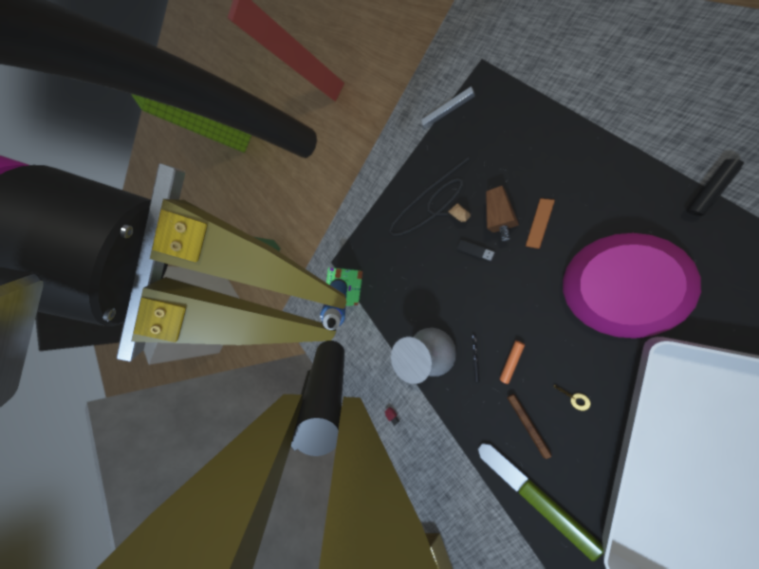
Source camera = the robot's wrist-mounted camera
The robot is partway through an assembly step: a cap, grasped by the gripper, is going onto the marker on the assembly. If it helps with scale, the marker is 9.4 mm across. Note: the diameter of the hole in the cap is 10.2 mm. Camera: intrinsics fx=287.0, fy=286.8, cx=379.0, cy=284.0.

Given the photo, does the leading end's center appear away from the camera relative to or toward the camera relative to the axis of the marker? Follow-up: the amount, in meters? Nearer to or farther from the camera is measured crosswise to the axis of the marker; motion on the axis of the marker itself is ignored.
Away, 0.009 m
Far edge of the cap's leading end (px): (328, 365)
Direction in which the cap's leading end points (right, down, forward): [-0.08, -0.26, 0.96]
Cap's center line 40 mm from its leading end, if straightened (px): (321, 410)
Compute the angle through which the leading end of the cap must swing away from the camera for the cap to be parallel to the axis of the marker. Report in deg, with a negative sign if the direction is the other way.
+2
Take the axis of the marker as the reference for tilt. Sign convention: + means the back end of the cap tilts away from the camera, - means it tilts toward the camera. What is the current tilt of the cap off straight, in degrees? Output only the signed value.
+2
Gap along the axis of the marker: 0.009 m
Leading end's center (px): (330, 353)
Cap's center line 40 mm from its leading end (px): (320, 414)
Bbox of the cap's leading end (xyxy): [315, 340, 345, 366]
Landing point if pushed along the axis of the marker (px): (331, 344)
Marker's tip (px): (330, 325)
